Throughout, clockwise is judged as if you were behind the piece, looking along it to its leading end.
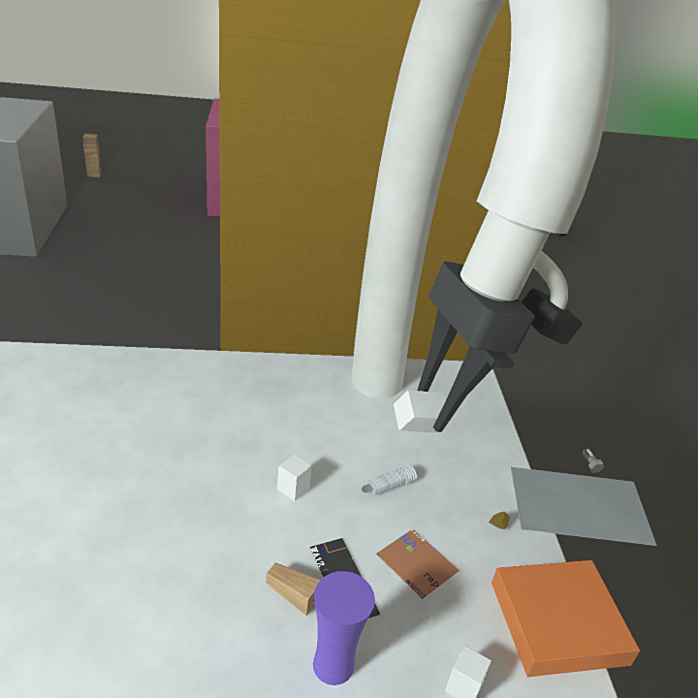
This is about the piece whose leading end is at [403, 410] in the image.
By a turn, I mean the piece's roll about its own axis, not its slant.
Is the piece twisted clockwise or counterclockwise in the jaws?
counterclockwise
